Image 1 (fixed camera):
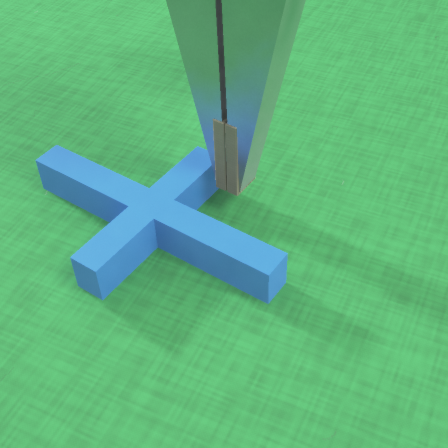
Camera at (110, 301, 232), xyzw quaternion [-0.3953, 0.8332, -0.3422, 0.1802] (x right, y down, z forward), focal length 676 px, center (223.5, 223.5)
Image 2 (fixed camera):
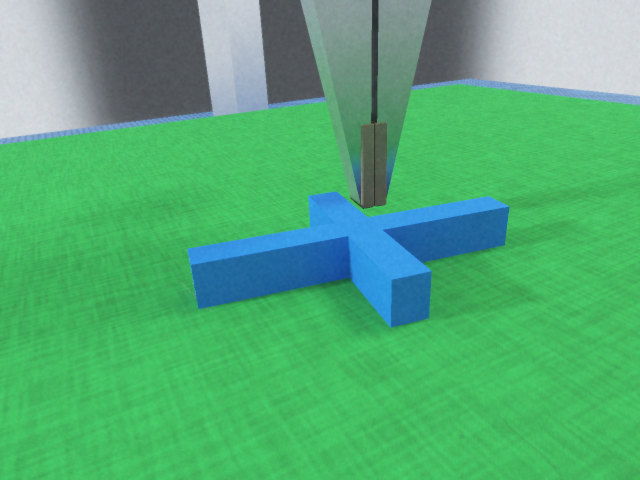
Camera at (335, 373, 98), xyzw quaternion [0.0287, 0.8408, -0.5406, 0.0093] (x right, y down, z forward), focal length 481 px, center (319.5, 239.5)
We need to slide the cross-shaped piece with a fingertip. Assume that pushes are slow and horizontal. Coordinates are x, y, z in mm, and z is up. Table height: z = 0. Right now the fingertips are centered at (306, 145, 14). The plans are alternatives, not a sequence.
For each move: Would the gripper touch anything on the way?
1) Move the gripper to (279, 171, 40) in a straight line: No
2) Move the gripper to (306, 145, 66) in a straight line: No
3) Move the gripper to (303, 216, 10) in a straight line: Yes
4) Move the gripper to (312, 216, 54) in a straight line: No
